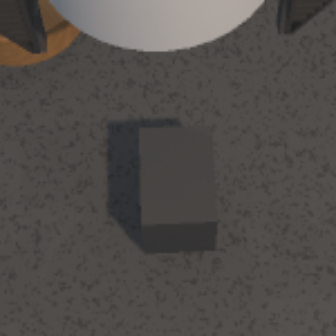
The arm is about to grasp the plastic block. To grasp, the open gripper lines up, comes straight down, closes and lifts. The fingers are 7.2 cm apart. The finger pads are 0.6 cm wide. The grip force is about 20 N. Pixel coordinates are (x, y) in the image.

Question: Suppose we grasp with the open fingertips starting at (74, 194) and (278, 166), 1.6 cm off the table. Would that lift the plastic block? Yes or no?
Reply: Yes
